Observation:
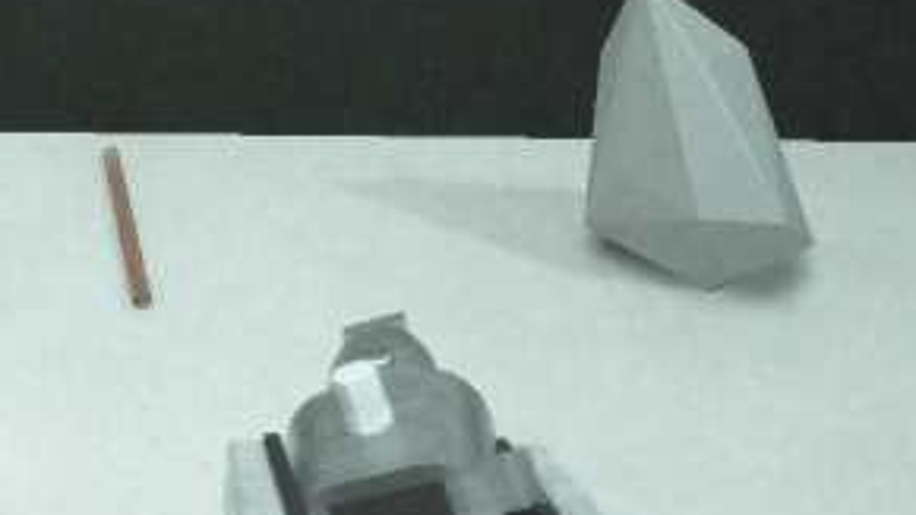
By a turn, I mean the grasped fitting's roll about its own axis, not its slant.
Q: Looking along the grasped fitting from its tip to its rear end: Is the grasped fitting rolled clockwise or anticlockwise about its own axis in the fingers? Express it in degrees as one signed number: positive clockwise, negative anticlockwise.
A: 23
